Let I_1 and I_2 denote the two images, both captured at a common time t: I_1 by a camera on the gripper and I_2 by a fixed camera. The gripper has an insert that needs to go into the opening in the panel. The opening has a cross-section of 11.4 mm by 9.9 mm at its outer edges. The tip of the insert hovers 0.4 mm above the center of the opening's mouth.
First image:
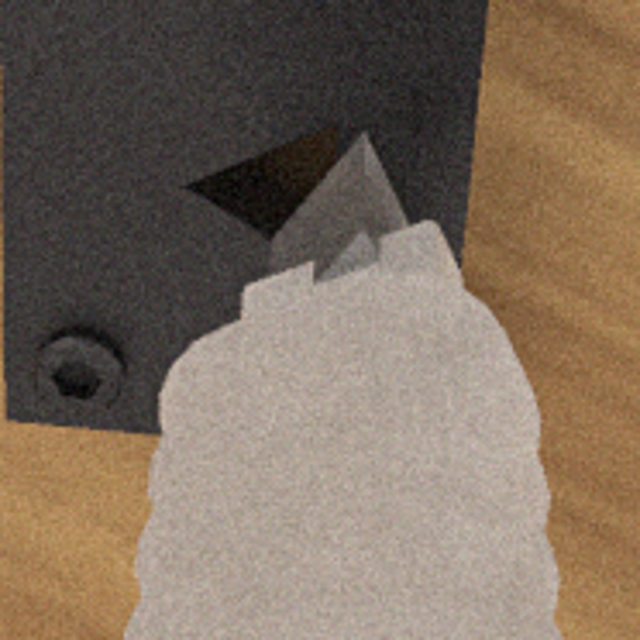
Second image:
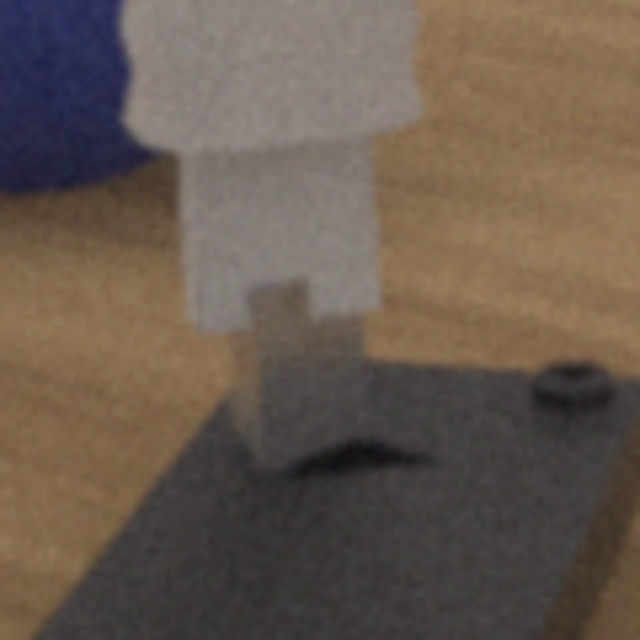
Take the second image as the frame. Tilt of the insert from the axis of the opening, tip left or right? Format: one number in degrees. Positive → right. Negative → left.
3.5
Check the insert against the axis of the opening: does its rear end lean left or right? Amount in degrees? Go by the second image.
Left, 3.5 deg
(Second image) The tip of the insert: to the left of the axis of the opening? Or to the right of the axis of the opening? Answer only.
Left
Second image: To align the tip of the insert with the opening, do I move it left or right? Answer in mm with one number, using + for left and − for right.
-5
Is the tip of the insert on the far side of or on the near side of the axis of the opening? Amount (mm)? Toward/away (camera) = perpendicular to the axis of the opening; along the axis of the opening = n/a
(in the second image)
Far side, 1 mm
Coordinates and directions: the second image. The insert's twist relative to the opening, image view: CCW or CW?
CCW
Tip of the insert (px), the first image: (353, 206)
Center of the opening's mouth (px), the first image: (282, 196)
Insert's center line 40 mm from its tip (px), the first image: (347, 607)
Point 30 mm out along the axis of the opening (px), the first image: (227, 471)
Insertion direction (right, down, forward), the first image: [0.08, -0.45, 0.89]
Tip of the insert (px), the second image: (288, 444)
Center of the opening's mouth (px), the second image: (353, 454)
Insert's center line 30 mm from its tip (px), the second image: (270, 35)
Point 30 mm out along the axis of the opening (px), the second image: (362, 44)
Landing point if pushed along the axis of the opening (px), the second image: (288, 449)
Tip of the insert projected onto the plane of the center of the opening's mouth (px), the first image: (354, 203)
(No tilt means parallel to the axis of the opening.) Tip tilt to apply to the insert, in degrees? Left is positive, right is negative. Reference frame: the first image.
-3.4°
